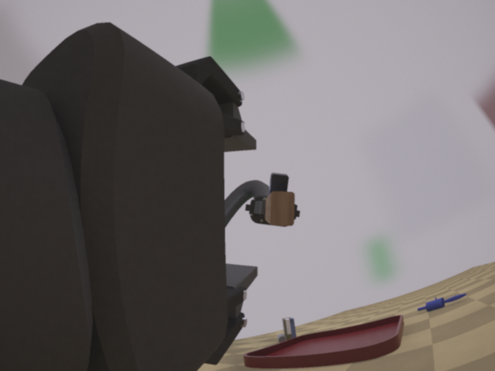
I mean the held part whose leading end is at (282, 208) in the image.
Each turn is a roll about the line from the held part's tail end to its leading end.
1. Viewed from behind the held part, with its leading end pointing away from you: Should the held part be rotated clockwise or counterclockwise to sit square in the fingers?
counterclockwise
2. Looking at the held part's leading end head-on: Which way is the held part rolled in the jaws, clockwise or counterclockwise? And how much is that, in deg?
counterclockwise, 6 degrees
